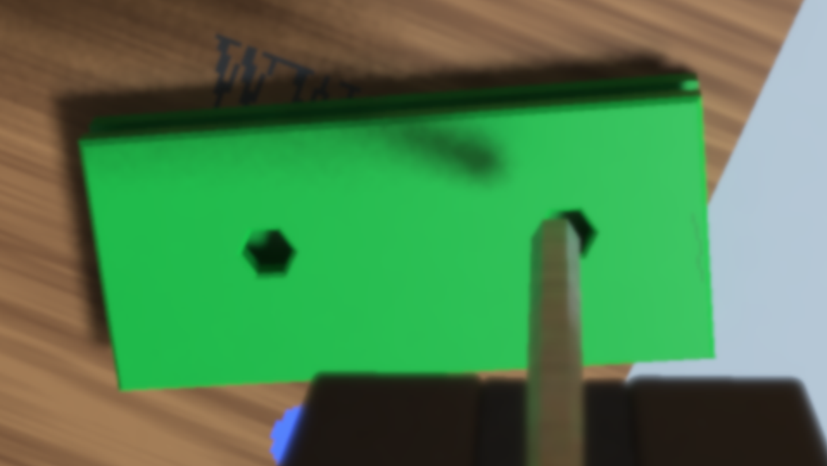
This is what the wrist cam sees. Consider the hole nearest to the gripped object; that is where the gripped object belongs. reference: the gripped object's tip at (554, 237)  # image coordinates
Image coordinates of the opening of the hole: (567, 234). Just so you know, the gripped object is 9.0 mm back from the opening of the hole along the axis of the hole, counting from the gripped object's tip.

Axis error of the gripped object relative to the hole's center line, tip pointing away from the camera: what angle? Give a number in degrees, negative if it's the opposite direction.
-1
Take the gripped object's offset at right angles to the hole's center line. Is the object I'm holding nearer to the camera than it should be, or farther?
It's nearer than it should be.
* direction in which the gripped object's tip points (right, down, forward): [0.10, -0.35, 0.93]
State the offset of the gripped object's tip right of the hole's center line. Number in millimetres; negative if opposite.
-0.9
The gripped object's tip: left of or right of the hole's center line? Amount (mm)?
0.9 mm left
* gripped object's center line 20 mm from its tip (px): (554, 362)
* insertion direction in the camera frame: [0.10, -0.33, 0.94]
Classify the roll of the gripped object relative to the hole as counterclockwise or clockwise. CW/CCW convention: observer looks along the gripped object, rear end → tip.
clockwise
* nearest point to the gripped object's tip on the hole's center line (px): (567, 280)
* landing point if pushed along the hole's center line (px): (554, 193)
